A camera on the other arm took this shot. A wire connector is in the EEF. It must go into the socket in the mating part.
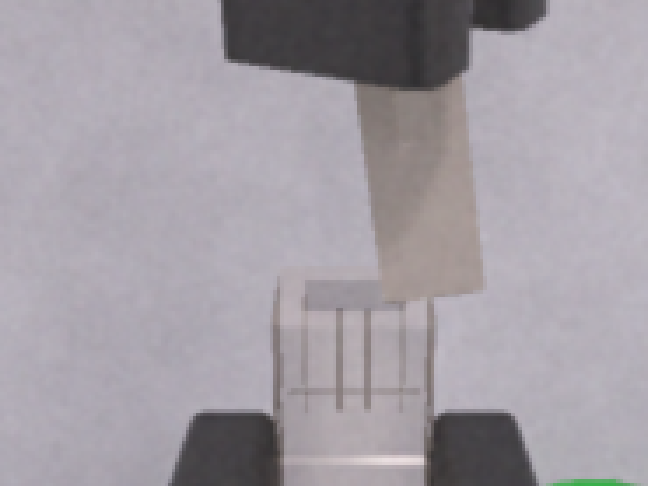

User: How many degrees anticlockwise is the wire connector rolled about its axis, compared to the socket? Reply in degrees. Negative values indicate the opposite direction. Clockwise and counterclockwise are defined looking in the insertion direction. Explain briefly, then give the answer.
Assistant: Across its leading end, its midline runs from (382, 292) to (481, 279)
Matched to the socket, that would run from (382, 291) to (481, 280)
So it's rolled about 2° anticlockwise
So: 2

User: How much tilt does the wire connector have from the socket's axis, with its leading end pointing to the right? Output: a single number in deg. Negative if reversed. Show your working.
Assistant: Leading end at (431, 285)
10 mm back along its center line: (417, 168)
If it were straight, that would be at (434, 170)
The difference has a component of 17.1 px to the left
At about 12.97 px/mm, that's 17.1 / 12.97 = 1.3 mm
Its back end leans asin(1.3 / 10) = 7° that way, so its leading end points to the right
So: 7

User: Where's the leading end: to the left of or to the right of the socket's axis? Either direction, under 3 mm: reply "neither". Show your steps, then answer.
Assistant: Leading end at (431, 285), socket at (353, 295)
Gap along the axis ≈ 5.2 mm
Pushed straight in, it lands at (430, 343)
Its miss has a component of 77.1 px to the right
Scale that way ≈ 11.78 px/mm
Offset = 77.1 / 11.78 = 6.5 mm
So: Right

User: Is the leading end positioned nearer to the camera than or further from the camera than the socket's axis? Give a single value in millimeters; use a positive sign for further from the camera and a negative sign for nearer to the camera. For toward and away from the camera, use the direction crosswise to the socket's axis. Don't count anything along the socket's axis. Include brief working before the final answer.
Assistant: Leading end at (431, 285), socket at (353, 295)
Gap along the axis ≈ 5.2 mm
Pushed straight in, it lands at (430, 343)
Its miss has a component of 46.6 px nearer to the camera
Scale that way ≈ 5.96 px/mm
Offset = 46.6 / 5.96 = 7.8 mm
So: -7.8
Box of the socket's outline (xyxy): [302, 279, 404, 311]
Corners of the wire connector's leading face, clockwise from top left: (380, 279), (477, 266), (486, 292), (384, 306)
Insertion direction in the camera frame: [0.00, 0.94, 0.33]
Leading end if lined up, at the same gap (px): (353, 241)
